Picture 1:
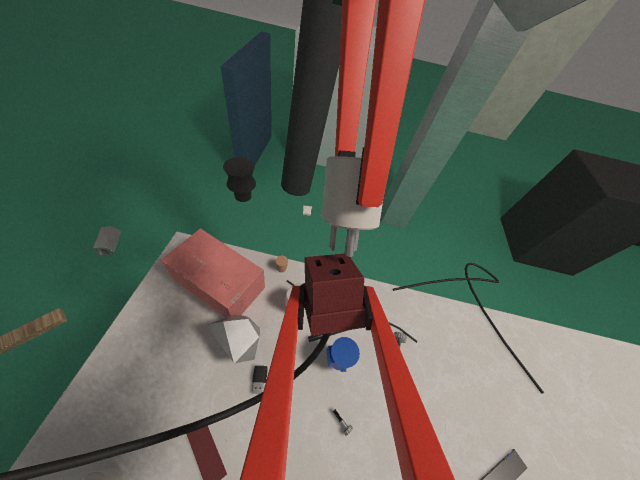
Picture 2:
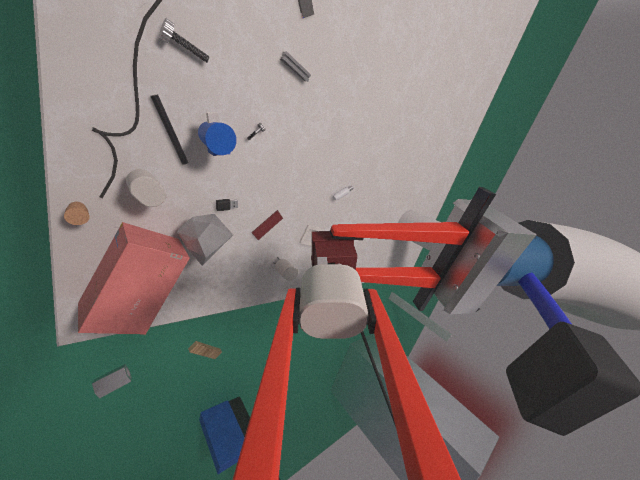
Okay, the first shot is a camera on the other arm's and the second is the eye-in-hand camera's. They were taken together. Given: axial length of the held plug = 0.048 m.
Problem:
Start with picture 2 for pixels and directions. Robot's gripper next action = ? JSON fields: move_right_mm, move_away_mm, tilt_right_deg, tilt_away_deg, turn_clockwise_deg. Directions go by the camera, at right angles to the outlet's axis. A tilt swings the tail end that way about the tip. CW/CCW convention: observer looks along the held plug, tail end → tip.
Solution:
{"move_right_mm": 3.8, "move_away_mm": 9.8, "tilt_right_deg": 4, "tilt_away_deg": 7, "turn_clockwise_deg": 0}
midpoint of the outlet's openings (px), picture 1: [332, 266]
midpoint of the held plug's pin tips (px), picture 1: [345, 252]
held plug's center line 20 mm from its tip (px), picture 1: [349, 215]
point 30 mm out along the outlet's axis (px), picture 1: [332, 210]
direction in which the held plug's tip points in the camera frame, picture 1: [-0.08, 0.96, 0.27]
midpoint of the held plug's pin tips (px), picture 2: [329, 265]
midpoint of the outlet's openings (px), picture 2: [336, 270]
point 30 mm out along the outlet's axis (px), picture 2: [344, 304]
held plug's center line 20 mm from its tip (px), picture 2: [331, 285]
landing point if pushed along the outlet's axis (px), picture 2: [328, 261]
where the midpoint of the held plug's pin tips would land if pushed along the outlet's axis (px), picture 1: [345, 259]

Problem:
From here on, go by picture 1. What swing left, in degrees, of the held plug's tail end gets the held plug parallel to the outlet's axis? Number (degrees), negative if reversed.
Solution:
5

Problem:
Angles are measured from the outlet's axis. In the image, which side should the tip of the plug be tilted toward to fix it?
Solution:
Right

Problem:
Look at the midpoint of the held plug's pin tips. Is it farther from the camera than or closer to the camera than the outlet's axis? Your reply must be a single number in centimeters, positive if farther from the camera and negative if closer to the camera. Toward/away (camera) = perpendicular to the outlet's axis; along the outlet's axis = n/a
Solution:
0.80

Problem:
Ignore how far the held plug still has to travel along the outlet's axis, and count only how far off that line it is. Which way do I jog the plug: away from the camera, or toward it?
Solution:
toward
